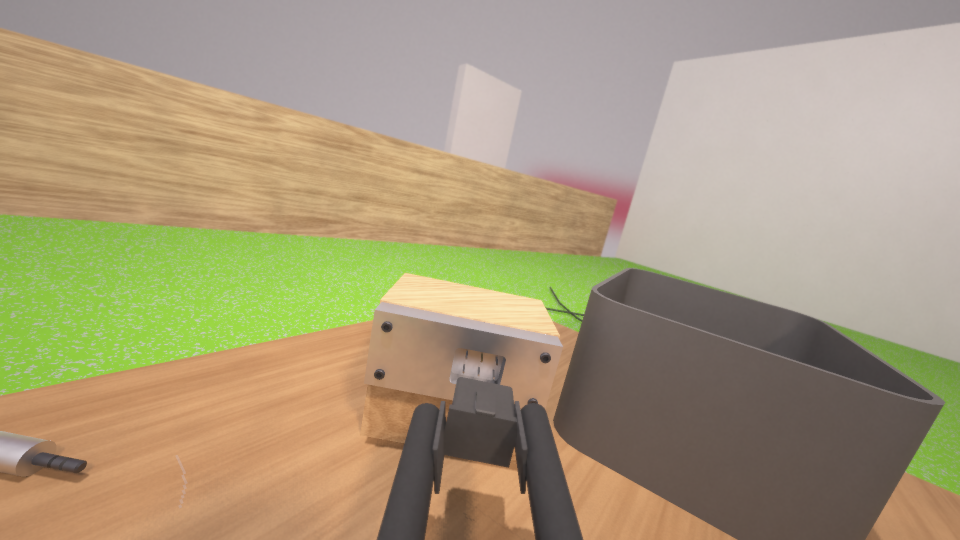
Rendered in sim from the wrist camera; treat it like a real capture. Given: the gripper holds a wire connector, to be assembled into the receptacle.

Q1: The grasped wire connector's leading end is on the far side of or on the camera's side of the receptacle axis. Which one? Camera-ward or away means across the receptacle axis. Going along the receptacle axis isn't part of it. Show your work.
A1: Leading end at (481, 400), receptacle at (477, 370)
Gap along the axis ≈ 16.3 mm
Pushed straight in, it lands at (481, 375)
Its miss has a component of 5.1 px away from the camera
Scale that way ≈ 2.38 px/mm
Offset = 5.1 / 2.38 = 2.1 mm
=> Far side

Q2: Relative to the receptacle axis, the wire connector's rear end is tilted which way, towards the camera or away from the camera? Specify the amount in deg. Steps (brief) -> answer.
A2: If it were straight, the wire connector would be seen about 34° from end-on
It's seen about 33° from end-on
Its rear end leans 34 - 33 = 1° towards the camera, so its leading end points away from the camera
=> 1 deg towards

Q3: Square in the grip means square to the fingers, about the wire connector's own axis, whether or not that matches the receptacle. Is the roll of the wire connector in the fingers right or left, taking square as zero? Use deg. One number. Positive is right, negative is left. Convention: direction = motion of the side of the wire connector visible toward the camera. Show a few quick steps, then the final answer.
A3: Across its leading end, its midline runs from (453, 395) to (508, 406)
Square in the fingers, that would run from (453, 400) to (509, 401)
So it's rolled about 11° right
=> +11

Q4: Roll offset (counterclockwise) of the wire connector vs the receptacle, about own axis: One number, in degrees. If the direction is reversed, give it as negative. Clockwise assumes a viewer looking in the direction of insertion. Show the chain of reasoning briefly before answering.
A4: Across its leading end, its midline runs from (453, 395) to (508, 406)
Matched to the receptacle, that would run from (453, 394) to (508, 406)
So it's rolled about 0°
=> 0

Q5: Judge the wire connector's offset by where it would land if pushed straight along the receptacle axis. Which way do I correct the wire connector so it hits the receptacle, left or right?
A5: left

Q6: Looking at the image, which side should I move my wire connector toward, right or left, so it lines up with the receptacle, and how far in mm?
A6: Left, 1.6 mm

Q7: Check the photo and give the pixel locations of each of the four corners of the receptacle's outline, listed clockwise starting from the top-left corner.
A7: (455, 347), (506, 356), (498, 392), (448, 382)

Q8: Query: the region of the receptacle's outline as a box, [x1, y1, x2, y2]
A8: [448, 347, 506, 392]

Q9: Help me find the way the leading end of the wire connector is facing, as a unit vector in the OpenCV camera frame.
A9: [0.03, -0.20, 0.98]

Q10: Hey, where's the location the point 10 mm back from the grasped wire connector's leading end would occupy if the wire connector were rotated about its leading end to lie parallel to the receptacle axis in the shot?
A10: (481, 419)

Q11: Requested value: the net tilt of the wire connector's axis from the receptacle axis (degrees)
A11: 2
